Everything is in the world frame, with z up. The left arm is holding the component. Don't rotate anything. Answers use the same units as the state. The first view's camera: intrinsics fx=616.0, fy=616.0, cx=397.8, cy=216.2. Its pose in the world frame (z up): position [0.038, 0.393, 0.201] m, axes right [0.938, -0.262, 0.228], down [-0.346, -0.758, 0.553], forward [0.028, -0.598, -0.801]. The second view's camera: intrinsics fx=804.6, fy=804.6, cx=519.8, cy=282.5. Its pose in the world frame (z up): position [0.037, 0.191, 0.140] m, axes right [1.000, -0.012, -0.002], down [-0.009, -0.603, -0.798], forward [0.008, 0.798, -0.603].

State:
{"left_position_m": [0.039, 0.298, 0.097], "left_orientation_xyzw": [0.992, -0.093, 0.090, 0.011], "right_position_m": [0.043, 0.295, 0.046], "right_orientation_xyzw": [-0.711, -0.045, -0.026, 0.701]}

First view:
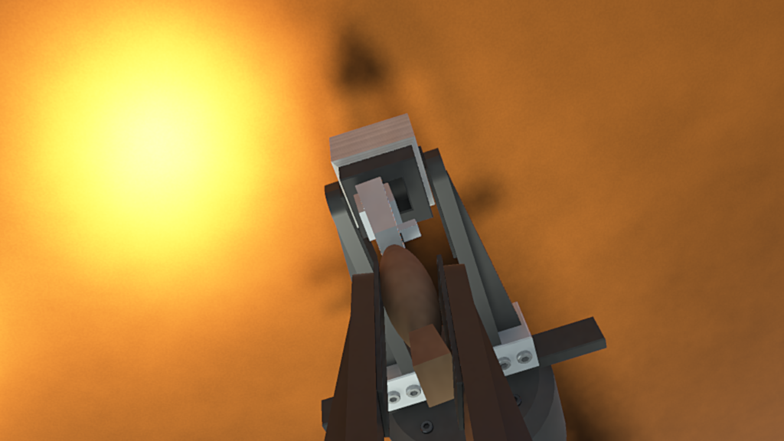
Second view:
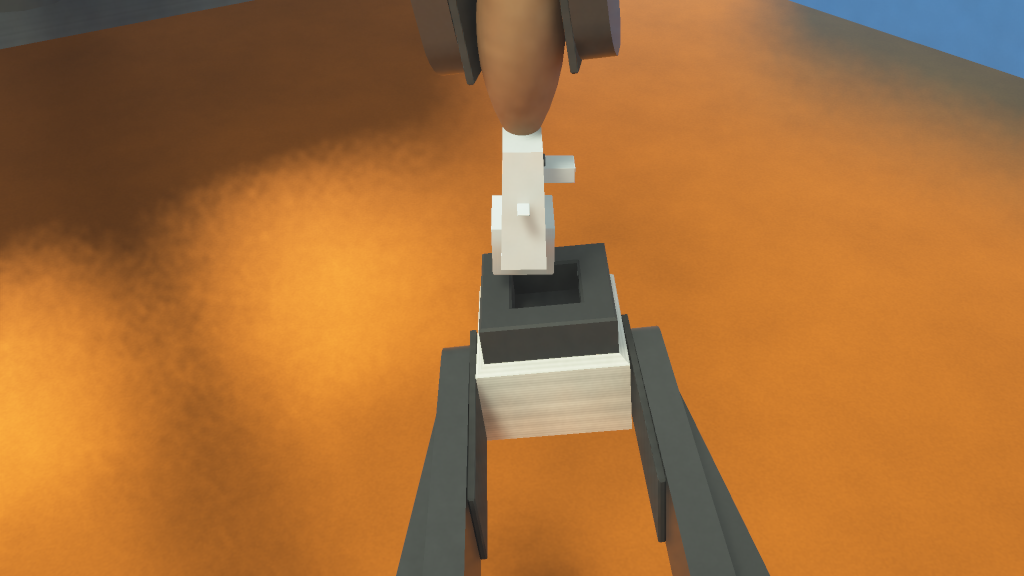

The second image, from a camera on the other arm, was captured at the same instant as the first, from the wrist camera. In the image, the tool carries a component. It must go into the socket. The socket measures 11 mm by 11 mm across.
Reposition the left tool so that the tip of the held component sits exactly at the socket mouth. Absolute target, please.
[0.043, 0.295, 0.094]

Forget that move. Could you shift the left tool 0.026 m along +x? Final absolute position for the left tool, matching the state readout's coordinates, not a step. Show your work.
Now at [0.039, 0.298, 0.097]
Move by [0.026, 0.000, 0.000]
x: 0.039 + 0.026 = 0.065
y: 0.298 + 0.000 = 0.298
z: 0.097 + 0.000 = 0.097
Answer: [0.065, 0.298, 0.097]
